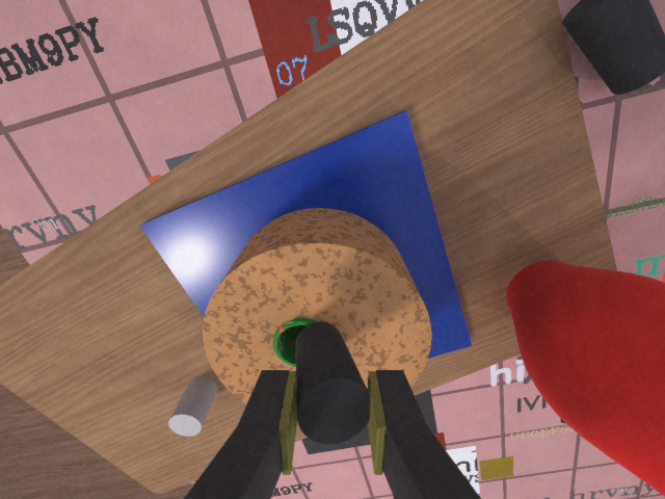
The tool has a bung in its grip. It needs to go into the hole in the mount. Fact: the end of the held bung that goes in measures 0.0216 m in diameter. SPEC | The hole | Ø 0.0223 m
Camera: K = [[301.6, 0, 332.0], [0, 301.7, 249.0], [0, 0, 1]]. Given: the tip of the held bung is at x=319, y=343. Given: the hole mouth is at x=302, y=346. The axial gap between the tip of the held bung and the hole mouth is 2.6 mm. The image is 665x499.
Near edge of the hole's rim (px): x=303, y=325
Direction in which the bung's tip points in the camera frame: [-0.17, -0.22, 0.96]
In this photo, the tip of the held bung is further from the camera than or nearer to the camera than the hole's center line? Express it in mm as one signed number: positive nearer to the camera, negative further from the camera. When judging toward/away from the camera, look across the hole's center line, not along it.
4.5
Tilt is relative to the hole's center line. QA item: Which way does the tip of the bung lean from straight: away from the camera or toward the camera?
The tip leans 12° away from the camera.
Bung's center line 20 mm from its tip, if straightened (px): x=316, y=381
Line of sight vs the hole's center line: 42 degrees
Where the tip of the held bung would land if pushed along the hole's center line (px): x=319, y=339
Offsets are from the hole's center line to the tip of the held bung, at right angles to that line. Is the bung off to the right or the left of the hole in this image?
The right
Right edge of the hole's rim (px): x=327, y=348
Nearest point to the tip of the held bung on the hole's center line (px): x=301, y=350
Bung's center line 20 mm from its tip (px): x=326, y=372
